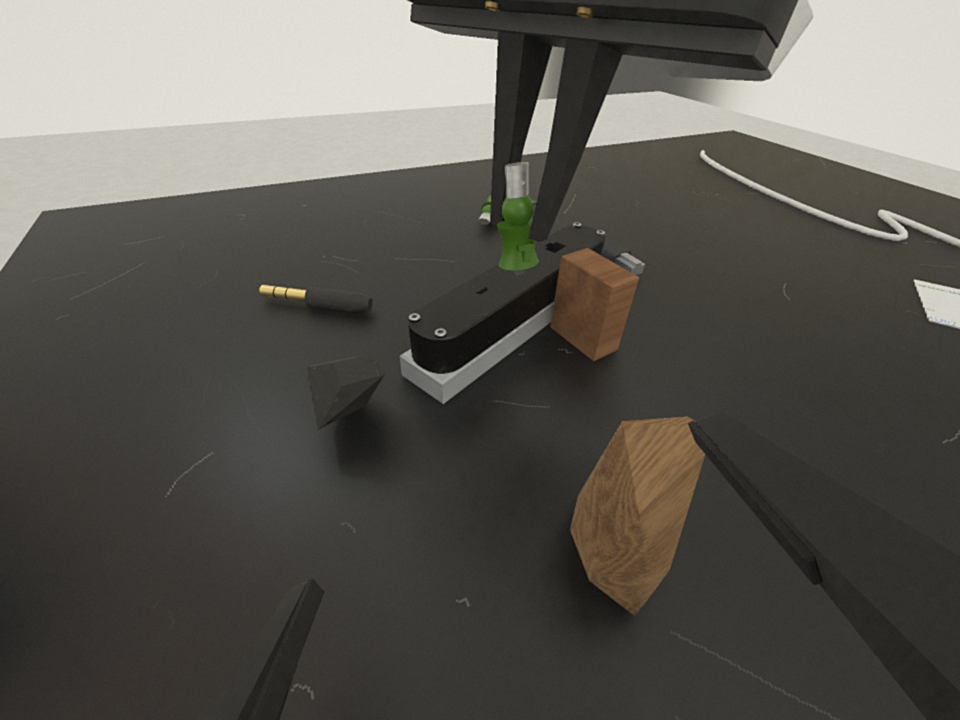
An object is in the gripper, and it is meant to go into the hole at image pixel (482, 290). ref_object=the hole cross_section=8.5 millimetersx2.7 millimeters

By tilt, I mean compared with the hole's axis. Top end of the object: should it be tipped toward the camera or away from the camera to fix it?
toward
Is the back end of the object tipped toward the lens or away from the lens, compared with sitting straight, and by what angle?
Away from the lens, 6°
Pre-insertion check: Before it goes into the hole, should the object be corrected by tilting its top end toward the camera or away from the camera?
Its top end should be tilted 6° toward the camera.
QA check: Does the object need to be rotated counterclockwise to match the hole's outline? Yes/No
Yes
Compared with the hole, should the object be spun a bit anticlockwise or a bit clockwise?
anticlockwise
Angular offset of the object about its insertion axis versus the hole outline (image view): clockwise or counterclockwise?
clockwise
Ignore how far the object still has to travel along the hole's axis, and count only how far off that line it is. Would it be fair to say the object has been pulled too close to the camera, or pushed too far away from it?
pulled
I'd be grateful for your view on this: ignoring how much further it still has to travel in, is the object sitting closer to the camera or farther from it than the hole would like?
closer
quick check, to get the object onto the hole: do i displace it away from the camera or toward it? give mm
away from the camera, 12.7 mm
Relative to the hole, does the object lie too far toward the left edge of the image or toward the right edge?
It lies too far toward the right edge.
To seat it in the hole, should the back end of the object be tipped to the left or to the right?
right
